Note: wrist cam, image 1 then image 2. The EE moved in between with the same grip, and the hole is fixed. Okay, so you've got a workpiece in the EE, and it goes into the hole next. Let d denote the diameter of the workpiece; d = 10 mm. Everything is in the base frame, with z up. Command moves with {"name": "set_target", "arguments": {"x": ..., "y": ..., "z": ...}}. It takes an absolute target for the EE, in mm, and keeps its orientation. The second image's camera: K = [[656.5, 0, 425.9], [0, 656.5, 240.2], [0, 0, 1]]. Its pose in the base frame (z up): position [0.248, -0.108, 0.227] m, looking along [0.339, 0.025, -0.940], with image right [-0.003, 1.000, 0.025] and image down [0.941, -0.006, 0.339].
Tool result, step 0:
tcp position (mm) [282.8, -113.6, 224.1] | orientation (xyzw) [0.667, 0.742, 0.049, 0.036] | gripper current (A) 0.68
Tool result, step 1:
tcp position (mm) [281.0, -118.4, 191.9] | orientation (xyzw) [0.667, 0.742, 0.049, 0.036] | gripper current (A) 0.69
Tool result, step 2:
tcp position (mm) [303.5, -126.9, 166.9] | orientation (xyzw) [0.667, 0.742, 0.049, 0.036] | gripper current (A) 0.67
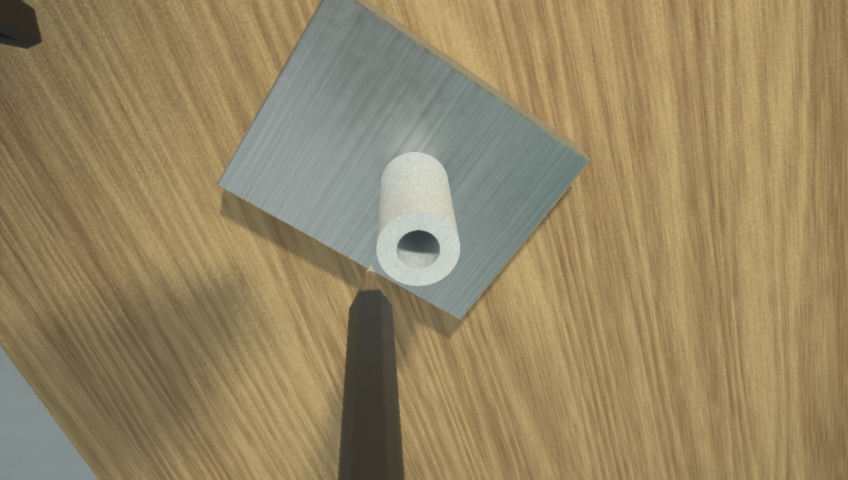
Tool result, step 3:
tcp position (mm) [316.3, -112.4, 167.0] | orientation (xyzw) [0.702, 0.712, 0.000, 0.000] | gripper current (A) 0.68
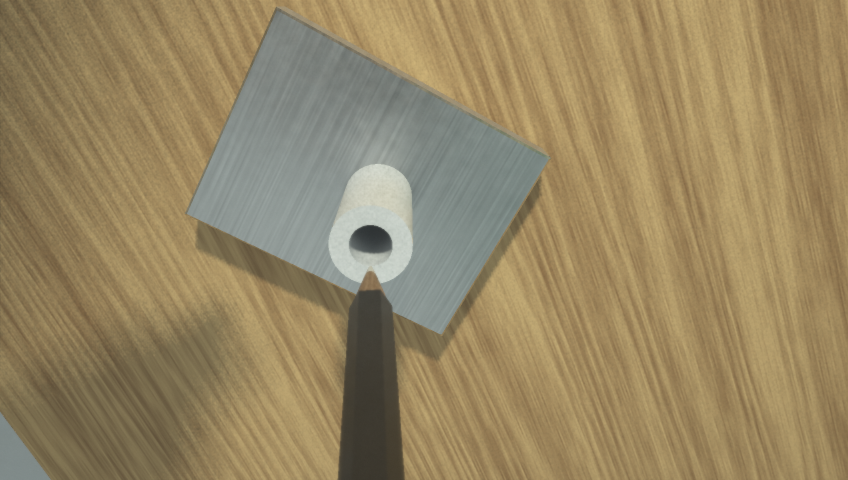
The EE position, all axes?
[316.3, -112.4, 167.0]
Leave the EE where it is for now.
{"name": "set_target", "arguments": {"x": 316.3, "y": -112.4, "z": 167.0}}
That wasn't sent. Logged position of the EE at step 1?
[281.0, -118.4, 191.9]
